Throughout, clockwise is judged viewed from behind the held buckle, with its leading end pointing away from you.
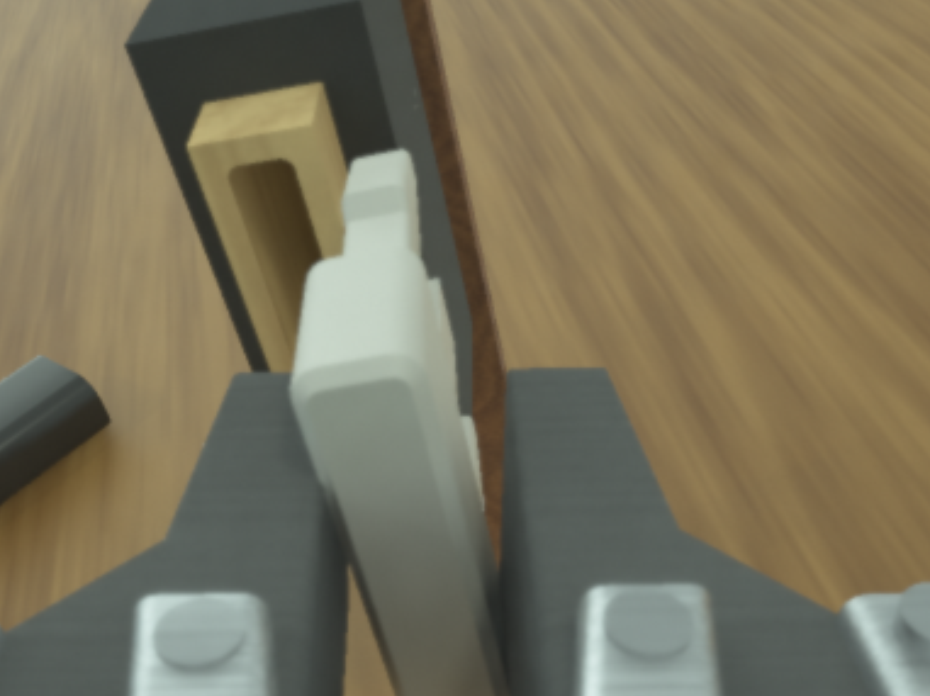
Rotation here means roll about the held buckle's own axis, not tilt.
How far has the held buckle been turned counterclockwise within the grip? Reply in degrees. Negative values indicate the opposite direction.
11.5
